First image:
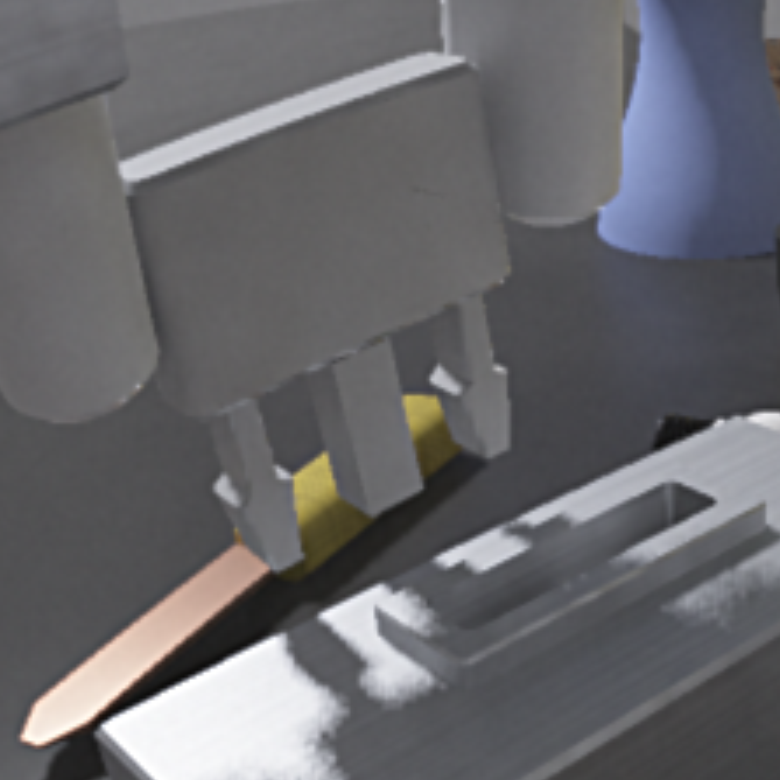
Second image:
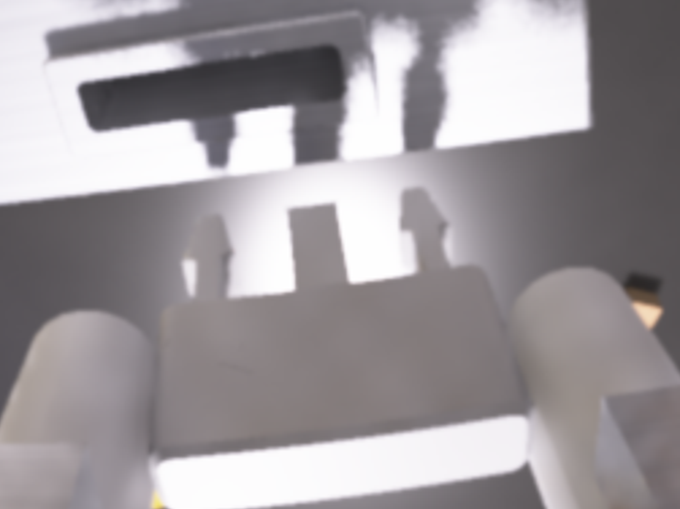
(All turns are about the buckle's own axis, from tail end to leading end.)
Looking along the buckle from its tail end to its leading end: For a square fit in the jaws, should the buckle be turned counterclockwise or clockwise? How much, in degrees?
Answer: clockwise, 2.5°
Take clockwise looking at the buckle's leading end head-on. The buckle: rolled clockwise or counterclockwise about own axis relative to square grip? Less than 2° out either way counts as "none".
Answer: clockwise
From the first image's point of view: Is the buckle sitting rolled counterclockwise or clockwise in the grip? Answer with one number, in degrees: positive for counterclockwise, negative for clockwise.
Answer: 2.5
